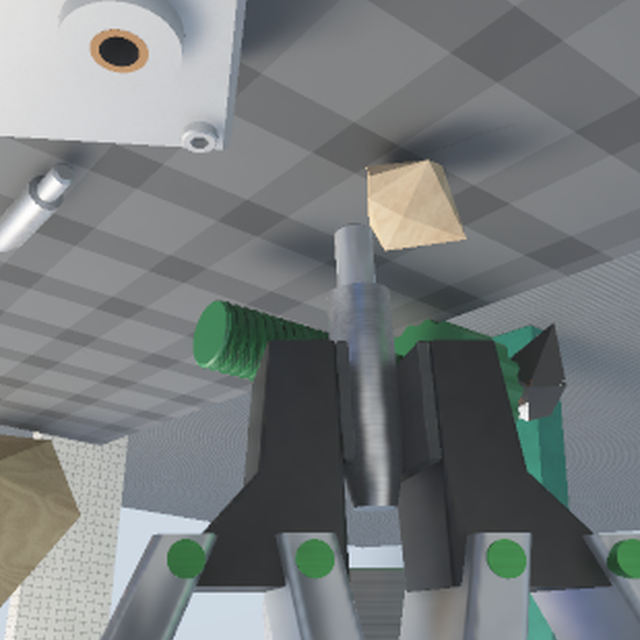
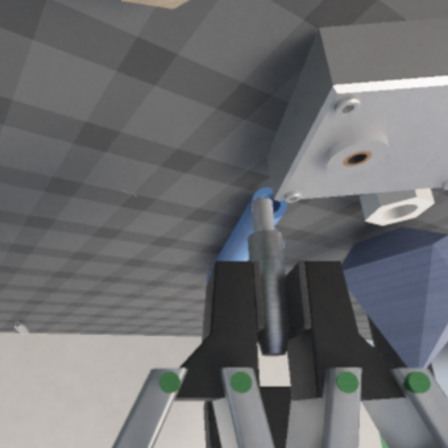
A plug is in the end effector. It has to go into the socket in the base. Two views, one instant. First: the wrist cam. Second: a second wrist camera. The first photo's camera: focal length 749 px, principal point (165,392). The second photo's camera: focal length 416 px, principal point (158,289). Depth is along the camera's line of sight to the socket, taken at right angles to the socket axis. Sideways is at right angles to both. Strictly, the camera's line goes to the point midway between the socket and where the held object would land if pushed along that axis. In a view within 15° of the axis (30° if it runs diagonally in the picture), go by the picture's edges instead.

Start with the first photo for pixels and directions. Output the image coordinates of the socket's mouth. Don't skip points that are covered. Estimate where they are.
(119,51)
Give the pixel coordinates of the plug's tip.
(352,228)
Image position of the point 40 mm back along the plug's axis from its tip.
(373,489)
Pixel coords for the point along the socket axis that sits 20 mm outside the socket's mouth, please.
(104,170)
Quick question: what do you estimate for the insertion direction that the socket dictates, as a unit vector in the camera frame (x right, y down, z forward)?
[0.08, -0.95, 0.30]
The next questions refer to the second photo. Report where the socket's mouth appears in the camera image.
(357,158)
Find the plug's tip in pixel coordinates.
(261,200)
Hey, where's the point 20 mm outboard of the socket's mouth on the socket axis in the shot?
(371,215)
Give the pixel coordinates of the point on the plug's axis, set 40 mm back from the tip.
(273,344)
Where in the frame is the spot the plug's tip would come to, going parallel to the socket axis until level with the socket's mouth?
(251,142)
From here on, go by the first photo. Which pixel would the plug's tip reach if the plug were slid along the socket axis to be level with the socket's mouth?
(353,125)
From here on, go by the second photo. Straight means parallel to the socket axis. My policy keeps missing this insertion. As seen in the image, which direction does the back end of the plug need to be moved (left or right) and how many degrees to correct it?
Right, 4.0 degrees
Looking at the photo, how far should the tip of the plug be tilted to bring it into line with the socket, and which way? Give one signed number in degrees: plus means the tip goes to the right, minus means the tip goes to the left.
-4.0°
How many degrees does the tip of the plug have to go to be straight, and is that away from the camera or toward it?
2.6°, toward the camera
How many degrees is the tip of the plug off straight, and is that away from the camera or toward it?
2.6°, away from the camera
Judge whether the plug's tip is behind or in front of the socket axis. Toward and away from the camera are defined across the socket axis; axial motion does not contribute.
In front
